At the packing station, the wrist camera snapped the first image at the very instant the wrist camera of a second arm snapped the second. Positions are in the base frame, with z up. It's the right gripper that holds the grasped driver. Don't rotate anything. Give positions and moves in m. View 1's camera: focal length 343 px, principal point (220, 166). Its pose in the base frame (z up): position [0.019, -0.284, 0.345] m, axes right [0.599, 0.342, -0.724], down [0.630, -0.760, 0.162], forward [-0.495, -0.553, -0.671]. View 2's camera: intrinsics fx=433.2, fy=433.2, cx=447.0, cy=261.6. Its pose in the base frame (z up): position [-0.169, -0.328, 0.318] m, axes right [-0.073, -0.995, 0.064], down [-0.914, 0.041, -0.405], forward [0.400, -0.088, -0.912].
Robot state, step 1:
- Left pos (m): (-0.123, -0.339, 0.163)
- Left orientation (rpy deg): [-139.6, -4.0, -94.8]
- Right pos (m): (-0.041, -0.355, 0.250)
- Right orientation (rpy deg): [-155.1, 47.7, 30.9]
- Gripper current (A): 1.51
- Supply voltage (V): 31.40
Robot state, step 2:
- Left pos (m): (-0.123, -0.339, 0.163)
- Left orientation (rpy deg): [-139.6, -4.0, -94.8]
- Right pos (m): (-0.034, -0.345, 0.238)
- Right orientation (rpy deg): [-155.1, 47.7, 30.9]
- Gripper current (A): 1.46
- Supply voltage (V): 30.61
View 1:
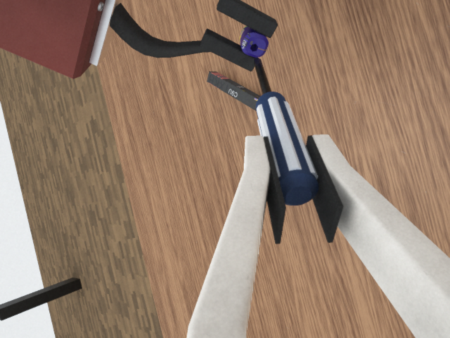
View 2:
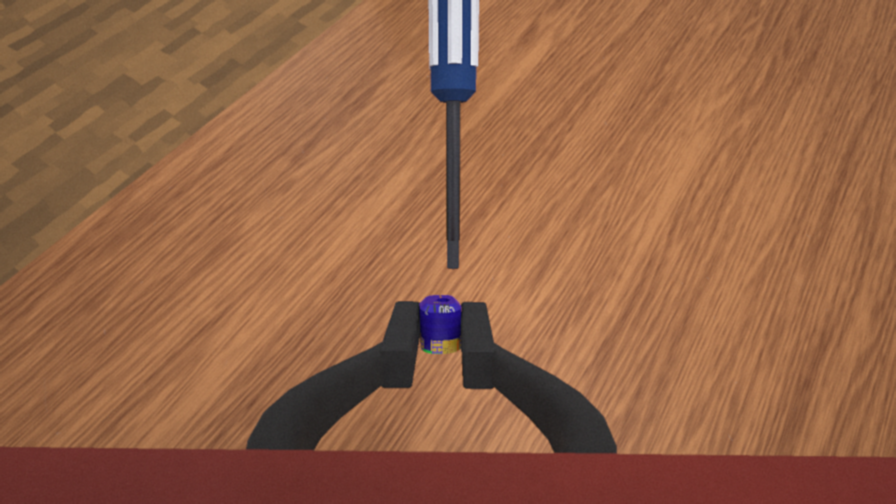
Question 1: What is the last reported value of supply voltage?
30.61 V

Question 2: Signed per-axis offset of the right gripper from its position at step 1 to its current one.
(0.007, 0.010, -0.012)

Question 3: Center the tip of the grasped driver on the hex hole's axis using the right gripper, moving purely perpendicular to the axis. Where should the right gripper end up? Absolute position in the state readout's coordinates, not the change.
(-0.035, -0.341, 0.240)
